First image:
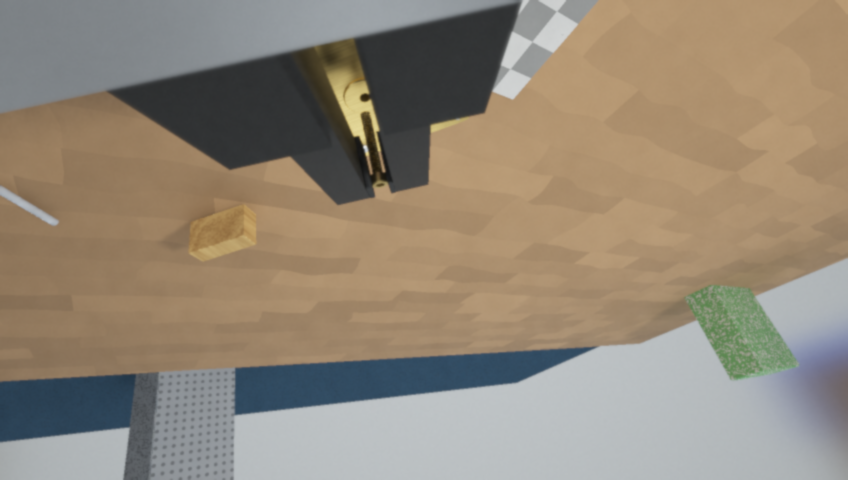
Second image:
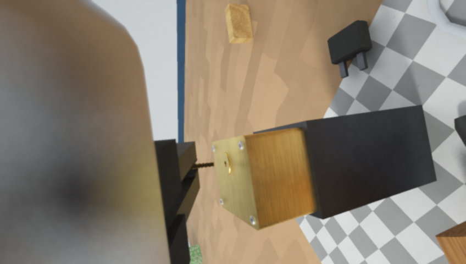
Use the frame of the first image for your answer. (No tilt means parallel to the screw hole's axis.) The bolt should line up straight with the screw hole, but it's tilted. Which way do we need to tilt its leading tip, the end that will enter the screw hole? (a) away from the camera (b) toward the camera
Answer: a
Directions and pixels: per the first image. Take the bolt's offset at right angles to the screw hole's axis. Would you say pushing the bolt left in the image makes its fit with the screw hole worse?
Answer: Yes
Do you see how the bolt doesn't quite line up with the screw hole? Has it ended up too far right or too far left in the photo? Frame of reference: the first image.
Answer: It's ended up too far left.
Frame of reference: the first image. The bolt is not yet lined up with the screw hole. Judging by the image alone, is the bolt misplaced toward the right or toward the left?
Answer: Toward the left
